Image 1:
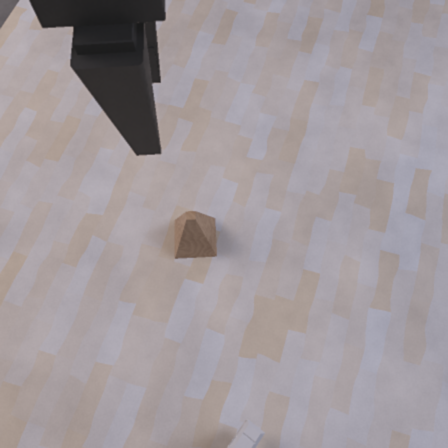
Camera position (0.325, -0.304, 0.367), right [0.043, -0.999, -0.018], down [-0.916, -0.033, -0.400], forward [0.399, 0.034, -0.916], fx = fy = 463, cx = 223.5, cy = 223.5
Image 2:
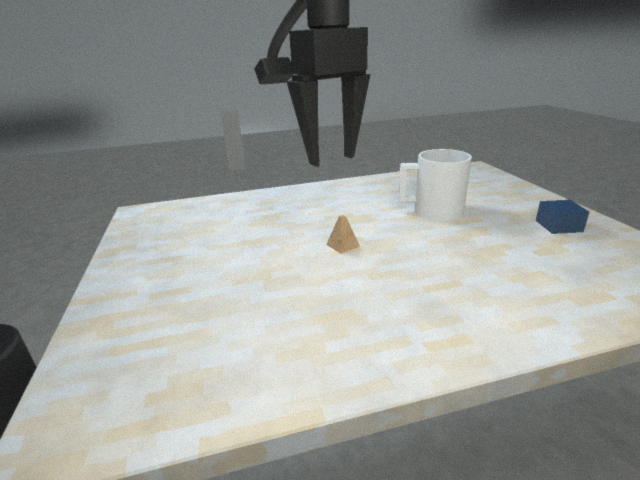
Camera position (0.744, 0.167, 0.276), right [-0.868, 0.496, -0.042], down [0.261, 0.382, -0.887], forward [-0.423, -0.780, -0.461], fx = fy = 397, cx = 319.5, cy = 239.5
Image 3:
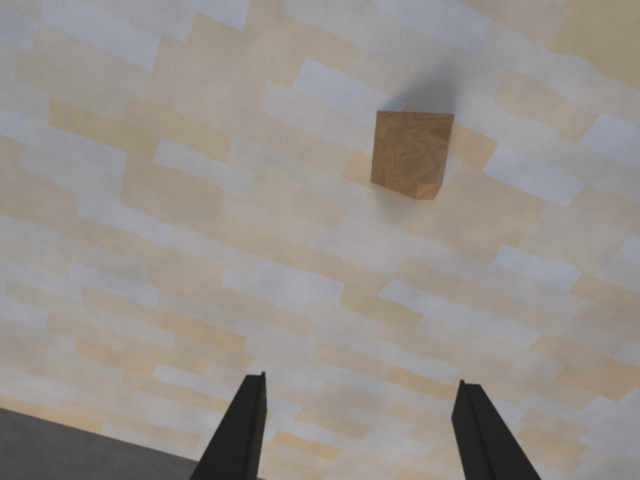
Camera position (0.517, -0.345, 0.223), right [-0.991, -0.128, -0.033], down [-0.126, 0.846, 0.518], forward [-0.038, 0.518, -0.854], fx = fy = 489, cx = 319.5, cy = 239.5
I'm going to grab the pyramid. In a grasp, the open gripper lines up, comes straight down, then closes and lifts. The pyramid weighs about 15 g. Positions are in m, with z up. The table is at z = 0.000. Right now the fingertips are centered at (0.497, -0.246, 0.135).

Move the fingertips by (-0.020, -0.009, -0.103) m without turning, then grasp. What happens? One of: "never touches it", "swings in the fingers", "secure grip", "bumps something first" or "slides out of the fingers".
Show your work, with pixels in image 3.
Open fingertips: (343, 195) and (457, 199)
Their height above the table: 0.032 m
Way in: clear.
The fingers overlap it by 0.015 m from their tips.
Width at the pads: 0.015 m
Once gripped, the pads press on it about 15° from head-on.
Weight: about 15 g
Center of mass: (414, 160), 0.005 m horizontally from the middle of where it's gripped
The pads can hold that.
Answer: secure grip
